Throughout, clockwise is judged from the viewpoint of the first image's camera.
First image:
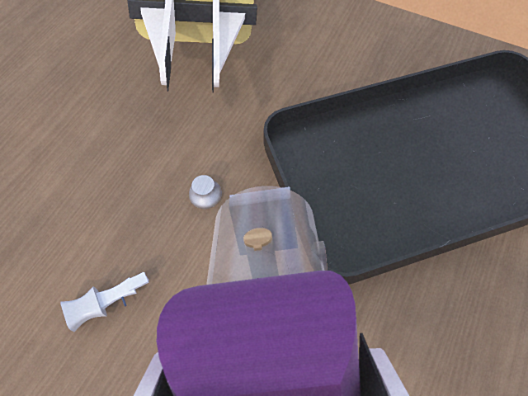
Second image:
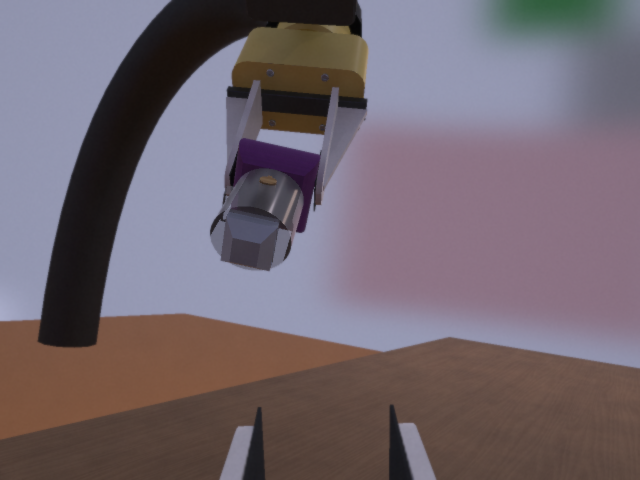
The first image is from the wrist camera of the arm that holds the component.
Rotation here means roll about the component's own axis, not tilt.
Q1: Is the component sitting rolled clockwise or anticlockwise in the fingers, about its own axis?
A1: Anticlockwise
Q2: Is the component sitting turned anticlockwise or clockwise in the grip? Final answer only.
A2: Anticlockwise
